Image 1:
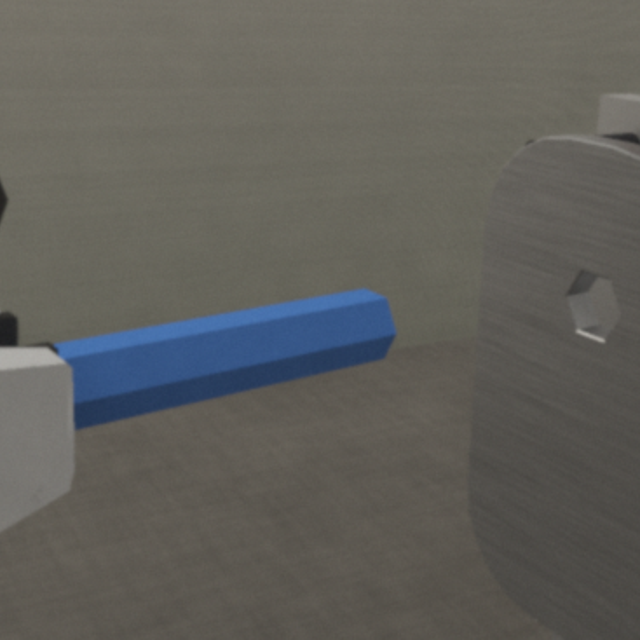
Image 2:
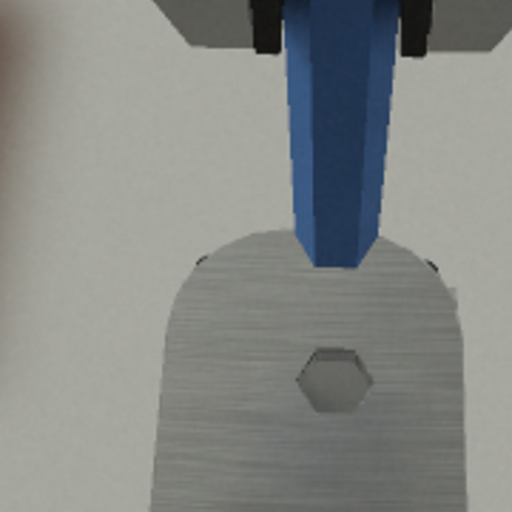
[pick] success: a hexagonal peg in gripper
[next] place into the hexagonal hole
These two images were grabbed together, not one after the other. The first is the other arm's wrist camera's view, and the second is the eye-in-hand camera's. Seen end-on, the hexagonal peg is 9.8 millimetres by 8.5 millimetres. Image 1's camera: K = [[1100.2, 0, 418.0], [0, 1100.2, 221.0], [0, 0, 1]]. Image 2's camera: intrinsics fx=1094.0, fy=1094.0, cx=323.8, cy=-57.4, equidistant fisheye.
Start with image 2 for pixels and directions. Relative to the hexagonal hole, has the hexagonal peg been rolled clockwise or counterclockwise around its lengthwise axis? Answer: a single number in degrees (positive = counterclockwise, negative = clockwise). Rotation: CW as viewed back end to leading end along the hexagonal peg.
0
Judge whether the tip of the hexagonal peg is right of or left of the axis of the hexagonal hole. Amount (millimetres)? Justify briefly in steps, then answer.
Leading end at (336, 235), hexagonal hole at (335, 380)
Gap along the axis ≈ 43.6 mm
Pushed straight in, it lands at (333, 354)
Its miss has a component of 2.9 px left
Scale that way ≈ 6.58 px/mm
Offset = 2.9 / 6.58 = 0.4 mm
Answer: Left, 0.4 mm
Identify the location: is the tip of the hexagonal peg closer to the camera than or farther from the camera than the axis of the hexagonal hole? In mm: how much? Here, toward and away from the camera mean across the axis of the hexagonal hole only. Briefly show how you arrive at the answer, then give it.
Image 2: leading end at (336, 235), hexagonal hole at (335, 380)
Image 1: leading end at (374, 323), hexagonal hole at (592, 305)
Let g be the gap along the axis, d the offset away from image 2's camera, and s the offset to the right in image 2
s ≈ -0.4 mm
In image 2 it looks 17.4 mm out along the axis: 0.3 g + 0.95 d = 17.4
In image 1 it looks 28.8 mm out along the axis: 0.69 g - 0.31 d - 0.66 s = 28.8
Solving: g = 43.4 mm, d = 4.6 mm
Answer: Farther, 4.6 mm
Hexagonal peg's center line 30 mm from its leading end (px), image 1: (170, 365)
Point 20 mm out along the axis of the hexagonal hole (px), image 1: (501, 326)
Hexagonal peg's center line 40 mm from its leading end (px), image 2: (340, 39)
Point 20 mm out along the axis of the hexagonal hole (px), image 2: (337, 337)
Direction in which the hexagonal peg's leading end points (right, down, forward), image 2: [0.00, 0.65, 0.76]
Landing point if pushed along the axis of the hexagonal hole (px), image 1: (592, 278)
